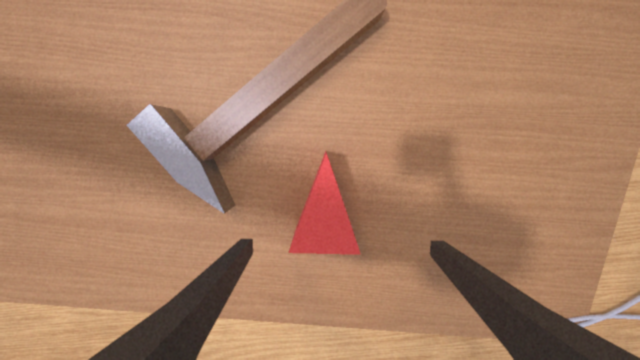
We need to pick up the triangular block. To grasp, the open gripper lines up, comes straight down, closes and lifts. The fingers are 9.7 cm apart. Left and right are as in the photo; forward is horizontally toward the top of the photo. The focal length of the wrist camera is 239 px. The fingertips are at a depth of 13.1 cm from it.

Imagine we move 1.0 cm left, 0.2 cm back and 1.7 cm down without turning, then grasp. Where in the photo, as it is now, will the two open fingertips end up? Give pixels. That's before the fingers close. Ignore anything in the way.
[244, 236] and [401, 237]

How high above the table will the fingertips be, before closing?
4.5 cm

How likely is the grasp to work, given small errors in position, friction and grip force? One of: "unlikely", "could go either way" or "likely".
unlikely

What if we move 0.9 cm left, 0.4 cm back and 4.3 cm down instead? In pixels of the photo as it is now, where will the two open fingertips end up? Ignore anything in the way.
[258, 224] and [391, 225]

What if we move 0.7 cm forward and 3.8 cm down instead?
[268, 211] and [407, 212]

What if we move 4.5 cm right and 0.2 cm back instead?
[334, 248] and [513, 250]

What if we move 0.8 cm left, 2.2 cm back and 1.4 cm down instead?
[248, 267] and [404, 269]
